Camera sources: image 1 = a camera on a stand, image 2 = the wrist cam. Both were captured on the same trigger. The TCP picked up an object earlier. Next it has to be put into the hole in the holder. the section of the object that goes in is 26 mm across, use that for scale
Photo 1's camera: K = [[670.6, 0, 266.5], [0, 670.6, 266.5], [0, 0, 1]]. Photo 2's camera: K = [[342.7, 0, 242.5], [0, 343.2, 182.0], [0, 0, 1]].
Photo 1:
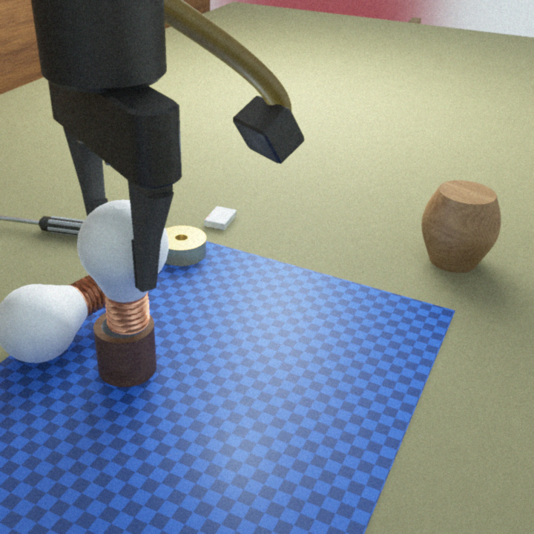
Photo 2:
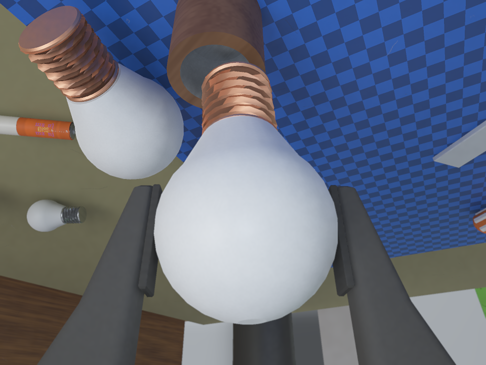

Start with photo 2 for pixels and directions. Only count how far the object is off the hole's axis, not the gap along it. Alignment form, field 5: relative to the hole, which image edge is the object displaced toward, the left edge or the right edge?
Right edge
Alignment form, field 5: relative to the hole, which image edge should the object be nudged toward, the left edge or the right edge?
Left edge
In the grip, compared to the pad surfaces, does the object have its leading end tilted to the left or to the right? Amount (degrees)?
2.7° left
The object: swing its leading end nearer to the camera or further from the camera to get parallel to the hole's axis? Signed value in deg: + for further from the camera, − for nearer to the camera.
0.2
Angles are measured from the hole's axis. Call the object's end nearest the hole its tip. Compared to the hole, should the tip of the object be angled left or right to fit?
Right.
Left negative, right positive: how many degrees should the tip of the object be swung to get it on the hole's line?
2.7°
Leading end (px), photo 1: x=128, y=323
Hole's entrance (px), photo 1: x=124, y=324
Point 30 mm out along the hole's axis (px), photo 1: x=120, y=284
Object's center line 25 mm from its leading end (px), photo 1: x=126, y=290
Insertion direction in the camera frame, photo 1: [-0.04, 0.85, 0.52]
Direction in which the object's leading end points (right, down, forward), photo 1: [-0.07, 0.83, 0.56]
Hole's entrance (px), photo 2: x=216, y=76
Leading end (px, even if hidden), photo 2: x=236, y=87
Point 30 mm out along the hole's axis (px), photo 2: x=213, y=137
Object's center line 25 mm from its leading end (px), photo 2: x=240, y=140
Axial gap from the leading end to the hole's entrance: 6.1 mm
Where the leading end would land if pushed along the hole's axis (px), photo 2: x=236, y=76
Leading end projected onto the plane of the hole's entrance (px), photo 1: x=129, y=331
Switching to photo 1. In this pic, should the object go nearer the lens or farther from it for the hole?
Farther
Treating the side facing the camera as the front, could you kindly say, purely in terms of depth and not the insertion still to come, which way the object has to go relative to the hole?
Toward the back
